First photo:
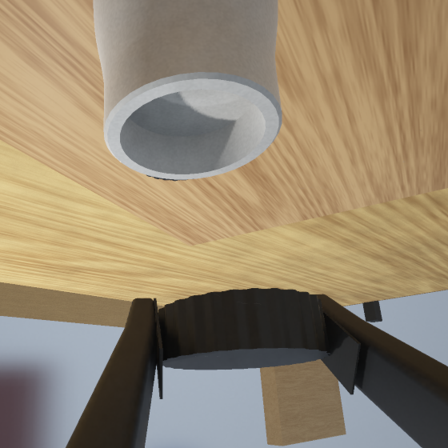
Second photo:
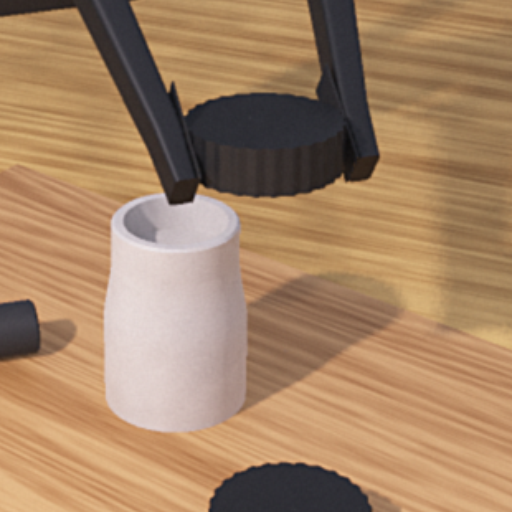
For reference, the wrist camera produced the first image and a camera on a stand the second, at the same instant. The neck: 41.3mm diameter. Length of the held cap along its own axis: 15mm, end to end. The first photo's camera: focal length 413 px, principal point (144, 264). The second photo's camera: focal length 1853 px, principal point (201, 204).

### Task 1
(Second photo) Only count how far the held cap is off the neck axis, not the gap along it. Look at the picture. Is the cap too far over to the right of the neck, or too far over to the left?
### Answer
right
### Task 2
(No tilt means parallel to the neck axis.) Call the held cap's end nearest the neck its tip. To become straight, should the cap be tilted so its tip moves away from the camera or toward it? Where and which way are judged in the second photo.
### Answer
It should be tilted so its tip moves away from the camera.
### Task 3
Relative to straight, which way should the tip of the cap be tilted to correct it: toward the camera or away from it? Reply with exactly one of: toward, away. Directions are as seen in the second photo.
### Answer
away
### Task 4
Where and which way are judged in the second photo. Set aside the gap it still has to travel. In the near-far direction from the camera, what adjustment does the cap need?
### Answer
Move it farther from the camera.
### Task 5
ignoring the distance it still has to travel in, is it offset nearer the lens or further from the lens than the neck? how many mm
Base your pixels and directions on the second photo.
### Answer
nearer the lens, 31.5 mm
